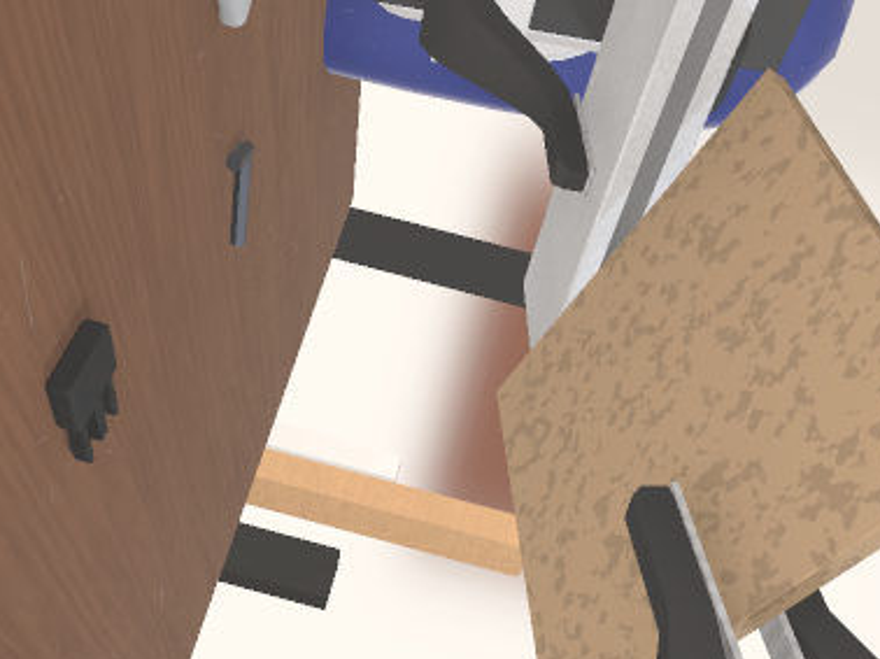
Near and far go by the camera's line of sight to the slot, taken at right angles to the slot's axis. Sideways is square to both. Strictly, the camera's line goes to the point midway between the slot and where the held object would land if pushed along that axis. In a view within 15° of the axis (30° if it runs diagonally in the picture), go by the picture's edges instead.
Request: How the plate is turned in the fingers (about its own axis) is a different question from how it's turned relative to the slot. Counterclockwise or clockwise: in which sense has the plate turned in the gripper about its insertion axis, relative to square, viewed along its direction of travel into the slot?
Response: Clockwise
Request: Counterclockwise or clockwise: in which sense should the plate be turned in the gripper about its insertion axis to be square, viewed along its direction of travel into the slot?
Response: Counterclockwise
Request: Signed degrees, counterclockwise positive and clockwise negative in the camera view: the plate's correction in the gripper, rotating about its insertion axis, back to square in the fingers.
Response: 27°
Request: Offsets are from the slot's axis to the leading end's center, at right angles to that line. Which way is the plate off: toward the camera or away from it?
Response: Away from the camera, 3.9 mm.
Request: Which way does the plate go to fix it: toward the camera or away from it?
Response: Toward the camera, 3.9 mm.
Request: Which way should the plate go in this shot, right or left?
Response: It should go right.
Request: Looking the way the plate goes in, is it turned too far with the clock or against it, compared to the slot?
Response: With it
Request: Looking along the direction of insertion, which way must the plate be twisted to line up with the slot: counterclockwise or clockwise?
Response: counterclockwise
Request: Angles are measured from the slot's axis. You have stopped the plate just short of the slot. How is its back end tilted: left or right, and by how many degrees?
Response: Right, 3°
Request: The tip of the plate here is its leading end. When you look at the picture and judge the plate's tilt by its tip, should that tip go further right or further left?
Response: The tip should go further right.
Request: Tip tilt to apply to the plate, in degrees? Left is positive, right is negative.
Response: -3°
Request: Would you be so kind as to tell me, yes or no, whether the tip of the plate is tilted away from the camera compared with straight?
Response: No
